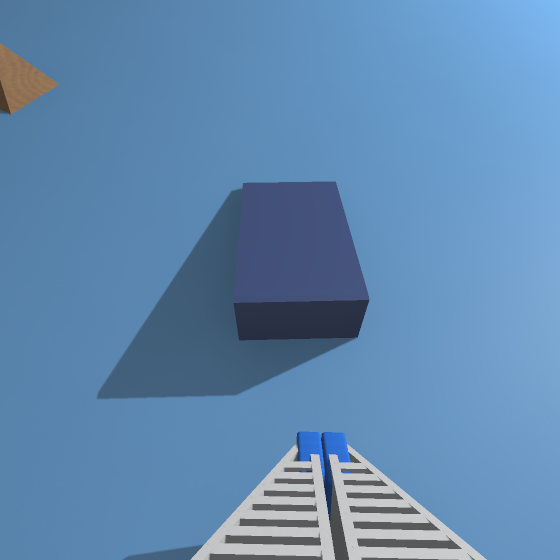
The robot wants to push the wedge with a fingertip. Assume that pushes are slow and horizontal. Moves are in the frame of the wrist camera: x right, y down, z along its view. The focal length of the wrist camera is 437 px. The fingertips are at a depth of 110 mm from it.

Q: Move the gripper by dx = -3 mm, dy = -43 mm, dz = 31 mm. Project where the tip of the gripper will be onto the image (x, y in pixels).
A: (300, 285)

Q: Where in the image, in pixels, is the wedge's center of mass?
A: (295, 260)

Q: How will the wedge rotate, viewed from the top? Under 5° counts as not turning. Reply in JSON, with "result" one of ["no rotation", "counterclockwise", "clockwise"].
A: {"result": "no rotation"}

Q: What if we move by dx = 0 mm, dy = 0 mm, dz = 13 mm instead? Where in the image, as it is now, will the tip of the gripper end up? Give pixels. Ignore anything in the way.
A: (315, 440)

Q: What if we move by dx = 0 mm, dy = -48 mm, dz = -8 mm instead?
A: (322, 267)

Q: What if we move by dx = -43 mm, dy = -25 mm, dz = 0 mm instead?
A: (149, 358)

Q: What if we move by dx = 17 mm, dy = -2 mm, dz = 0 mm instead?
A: (386, 452)
